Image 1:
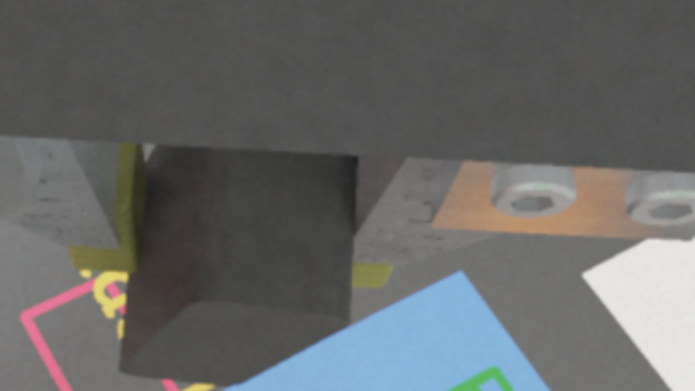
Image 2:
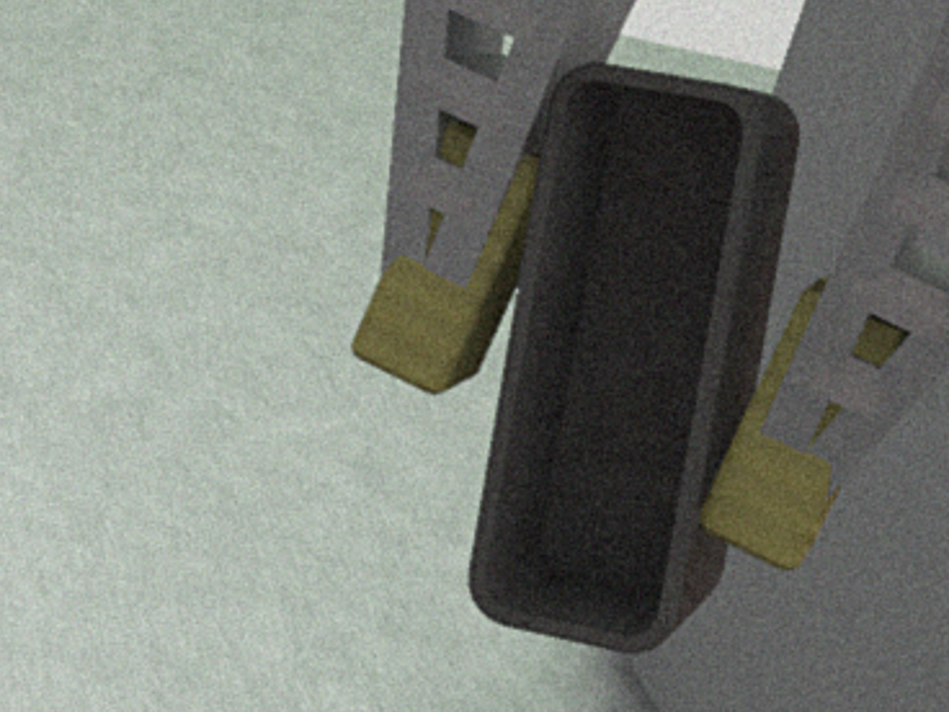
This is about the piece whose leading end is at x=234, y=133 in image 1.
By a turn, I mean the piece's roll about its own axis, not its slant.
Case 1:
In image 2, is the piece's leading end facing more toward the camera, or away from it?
toward

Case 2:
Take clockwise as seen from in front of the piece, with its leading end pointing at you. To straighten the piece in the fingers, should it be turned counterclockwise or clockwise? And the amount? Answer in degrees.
15 deg clockwise

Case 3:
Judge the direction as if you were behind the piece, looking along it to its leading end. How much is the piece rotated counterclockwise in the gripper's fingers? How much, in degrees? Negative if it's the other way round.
-15

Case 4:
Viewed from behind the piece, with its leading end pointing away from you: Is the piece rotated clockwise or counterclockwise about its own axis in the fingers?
clockwise

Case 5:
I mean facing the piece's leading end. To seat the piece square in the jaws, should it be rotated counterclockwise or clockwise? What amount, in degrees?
15 deg clockwise
